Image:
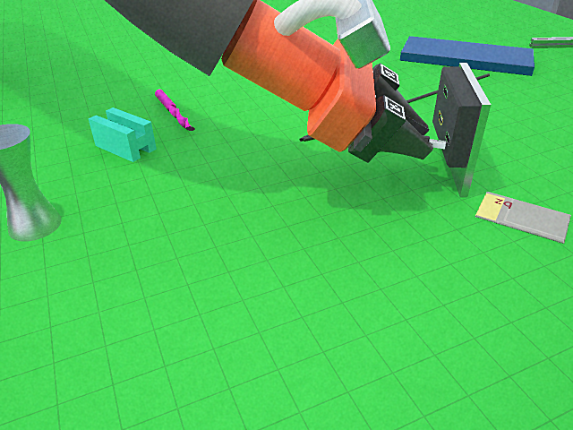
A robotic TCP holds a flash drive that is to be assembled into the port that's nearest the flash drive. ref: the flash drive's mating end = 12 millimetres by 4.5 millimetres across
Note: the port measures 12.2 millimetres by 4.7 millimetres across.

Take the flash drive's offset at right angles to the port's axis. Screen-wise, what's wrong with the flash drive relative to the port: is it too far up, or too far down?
It's too far down on the screen.
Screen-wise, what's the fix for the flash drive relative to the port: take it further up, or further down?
Take it further up on the screen.
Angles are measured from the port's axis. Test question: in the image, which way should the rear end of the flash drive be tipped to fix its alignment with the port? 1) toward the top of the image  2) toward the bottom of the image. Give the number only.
2
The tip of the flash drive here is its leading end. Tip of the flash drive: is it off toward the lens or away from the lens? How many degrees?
Toward the lens, 12.7°
